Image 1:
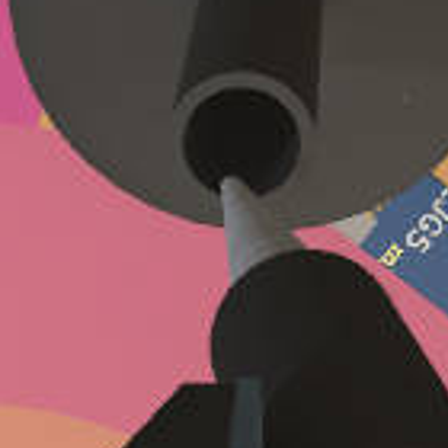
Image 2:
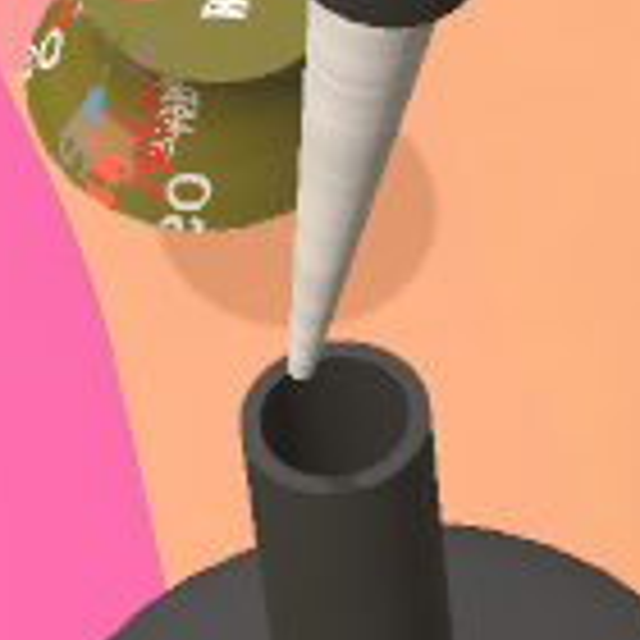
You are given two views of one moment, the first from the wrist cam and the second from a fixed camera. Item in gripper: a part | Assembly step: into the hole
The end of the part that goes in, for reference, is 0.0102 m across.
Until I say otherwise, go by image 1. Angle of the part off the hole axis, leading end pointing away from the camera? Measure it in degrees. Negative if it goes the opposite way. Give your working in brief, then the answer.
Leading end at (231, 186)
50 mm back along its center line: (299, 331)
If it were straight, that would be at (198, 416)
The difference has a component of 91.9 px nearer to the camera
At about 12.08 px/mm, that's 91.9 / 12.08 = 7.6 mm
Its back end leans asin(7.6 / 50) = 9° that way, so its leading end points further from the camera
Final answer: 9
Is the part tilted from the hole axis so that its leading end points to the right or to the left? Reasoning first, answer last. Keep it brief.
Leading end at (231, 186)
50 mm back along its center line: (299, 331)
If it were straight, that would be at (198, 416)
The difference has a component of 87.7 px to the right
At about 12.99 px/mm, that's 87.7 / 12.99 = 6.8 mm
Its back end leans asin(6.8 / 50) = 8° that way, so its leading end points to the left
Final answer: left
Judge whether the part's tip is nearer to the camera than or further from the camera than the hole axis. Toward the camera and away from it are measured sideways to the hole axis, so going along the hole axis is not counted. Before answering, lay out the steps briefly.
Image 1: leading end at (231, 186), hole at (241, 143)
Image 2: leading end at (301, 368), hole at (334, 416)
Let g be the gap along the axis, d the offset away from image 1's camera, and s the offset to the right in image 1
s ≈ -0.4 mm
In image 1 it looks 4.3 mm out along the axis: 0.34 g + 0.94 d = 4.3
In image 2 it looks 4.0 mm out along the axis: 0.62 g - 0.2 d - 0.76 s = 4.0
Solving: g = 6.7 mm, d = 2.2 mm
Final answer: further
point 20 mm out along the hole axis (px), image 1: (231, 216)
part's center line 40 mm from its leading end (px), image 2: (363, 57)
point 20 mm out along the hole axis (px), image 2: (315, 254)
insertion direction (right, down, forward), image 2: [0.14, 0.49, 0.86]
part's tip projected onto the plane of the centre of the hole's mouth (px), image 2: (307, 422)
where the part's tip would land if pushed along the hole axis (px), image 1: (235, 162)
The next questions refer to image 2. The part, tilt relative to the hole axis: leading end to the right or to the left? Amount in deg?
left, 10°
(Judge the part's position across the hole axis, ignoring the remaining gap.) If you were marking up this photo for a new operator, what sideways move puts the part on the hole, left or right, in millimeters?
Right, 2.2 mm
